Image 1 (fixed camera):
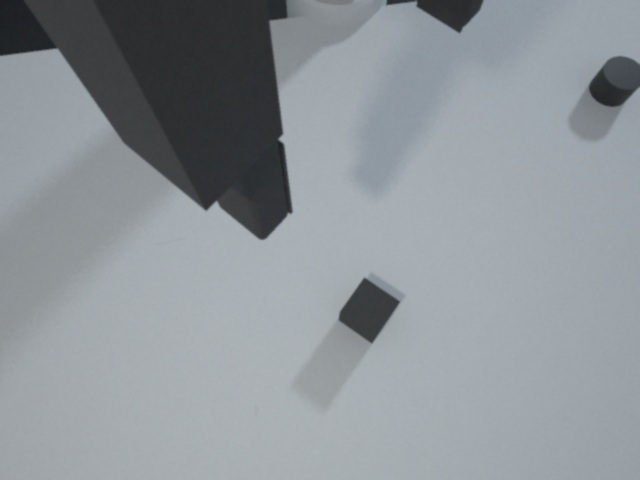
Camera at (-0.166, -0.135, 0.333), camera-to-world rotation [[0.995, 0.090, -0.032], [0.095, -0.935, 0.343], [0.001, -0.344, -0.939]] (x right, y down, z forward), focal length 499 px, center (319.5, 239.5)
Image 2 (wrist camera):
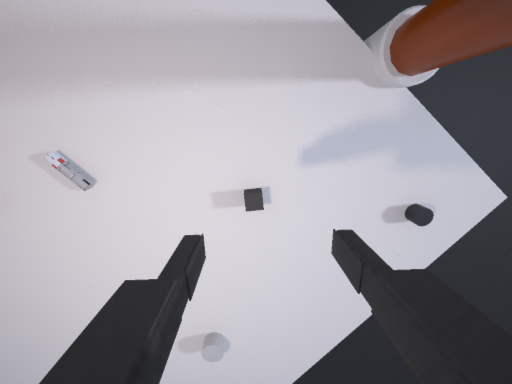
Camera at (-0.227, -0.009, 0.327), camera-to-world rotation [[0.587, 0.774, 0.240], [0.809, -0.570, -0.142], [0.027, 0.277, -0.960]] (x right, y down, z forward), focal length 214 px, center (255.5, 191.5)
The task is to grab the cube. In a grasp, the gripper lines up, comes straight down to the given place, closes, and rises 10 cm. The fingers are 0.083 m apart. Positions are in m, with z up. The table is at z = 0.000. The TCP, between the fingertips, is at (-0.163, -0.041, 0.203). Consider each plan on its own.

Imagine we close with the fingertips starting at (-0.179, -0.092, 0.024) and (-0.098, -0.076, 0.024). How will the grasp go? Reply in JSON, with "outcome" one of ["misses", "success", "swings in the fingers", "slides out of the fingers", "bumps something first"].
{"outcome": "slides out of the fingers"}

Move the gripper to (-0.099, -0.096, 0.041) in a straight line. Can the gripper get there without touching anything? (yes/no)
yes

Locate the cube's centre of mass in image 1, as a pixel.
(368, 311)

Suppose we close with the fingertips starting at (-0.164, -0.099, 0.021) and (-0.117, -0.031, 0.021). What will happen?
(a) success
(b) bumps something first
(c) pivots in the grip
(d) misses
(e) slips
a

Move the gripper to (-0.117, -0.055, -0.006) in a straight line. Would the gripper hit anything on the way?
Yes

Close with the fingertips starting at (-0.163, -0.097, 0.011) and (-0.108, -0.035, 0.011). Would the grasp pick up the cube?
Yes

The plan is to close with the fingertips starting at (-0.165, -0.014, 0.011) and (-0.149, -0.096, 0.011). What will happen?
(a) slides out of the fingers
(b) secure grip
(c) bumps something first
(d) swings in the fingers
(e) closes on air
a

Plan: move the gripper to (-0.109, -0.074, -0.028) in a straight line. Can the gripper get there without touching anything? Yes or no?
No

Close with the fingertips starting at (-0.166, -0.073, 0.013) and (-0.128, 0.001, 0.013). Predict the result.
A finger catches its edge, and pushes it aside.

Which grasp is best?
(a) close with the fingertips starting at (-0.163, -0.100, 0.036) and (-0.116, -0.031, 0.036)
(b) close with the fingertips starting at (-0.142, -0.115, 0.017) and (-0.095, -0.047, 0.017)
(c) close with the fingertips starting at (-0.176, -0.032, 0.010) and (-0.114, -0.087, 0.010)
(c)

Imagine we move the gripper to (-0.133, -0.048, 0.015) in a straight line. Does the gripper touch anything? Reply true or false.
false

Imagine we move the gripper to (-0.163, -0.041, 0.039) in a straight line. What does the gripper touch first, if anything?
Nothing

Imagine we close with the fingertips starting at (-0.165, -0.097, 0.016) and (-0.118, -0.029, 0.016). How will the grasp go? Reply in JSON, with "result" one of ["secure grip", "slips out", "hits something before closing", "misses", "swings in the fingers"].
{"result": "secure grip"}

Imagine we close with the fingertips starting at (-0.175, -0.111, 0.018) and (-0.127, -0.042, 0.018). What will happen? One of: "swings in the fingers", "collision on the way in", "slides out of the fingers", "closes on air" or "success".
success

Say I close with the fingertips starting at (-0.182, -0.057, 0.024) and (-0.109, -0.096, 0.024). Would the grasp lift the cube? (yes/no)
yes
